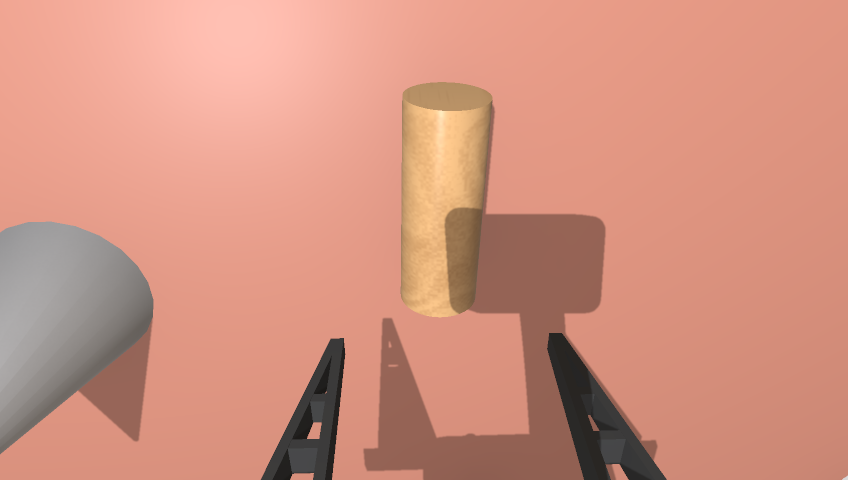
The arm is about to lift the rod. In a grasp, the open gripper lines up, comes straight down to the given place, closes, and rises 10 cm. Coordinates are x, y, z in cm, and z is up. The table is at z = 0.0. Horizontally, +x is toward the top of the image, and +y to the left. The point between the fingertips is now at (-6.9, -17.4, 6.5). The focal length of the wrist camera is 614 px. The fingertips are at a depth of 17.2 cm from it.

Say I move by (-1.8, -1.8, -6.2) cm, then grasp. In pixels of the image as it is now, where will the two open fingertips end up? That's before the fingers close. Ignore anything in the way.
(407, 272) and (556, 269)

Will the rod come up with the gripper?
No
